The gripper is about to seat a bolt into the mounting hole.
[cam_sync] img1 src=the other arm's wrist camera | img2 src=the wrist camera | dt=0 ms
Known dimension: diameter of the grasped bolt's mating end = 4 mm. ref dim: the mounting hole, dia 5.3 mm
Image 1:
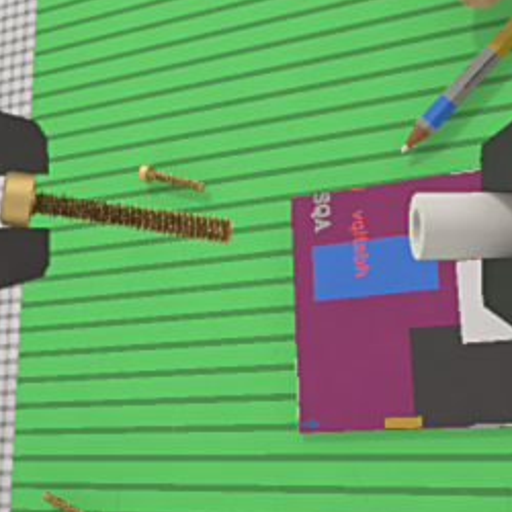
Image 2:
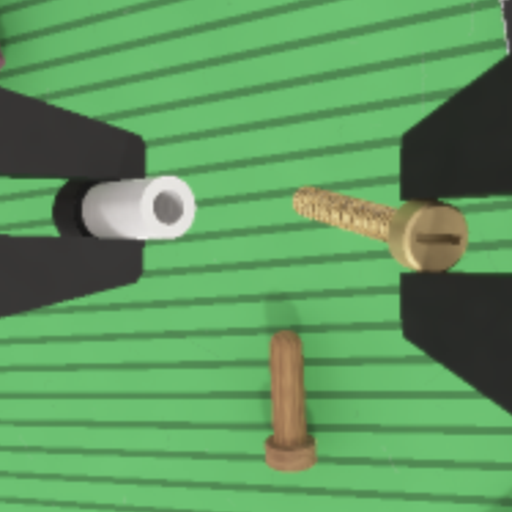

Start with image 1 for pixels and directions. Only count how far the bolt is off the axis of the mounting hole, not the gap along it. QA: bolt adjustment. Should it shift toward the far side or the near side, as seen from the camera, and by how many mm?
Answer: Near side, 5.5 mm
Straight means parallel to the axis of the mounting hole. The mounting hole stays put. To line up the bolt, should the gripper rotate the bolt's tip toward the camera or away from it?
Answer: Rotate the tip 11° toward the camera.
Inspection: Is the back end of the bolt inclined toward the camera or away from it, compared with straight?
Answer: The back end is inclined 11° toward the camera.
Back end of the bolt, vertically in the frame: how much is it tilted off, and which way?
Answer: 9°, up
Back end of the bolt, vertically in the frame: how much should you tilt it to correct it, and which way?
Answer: 9°, down
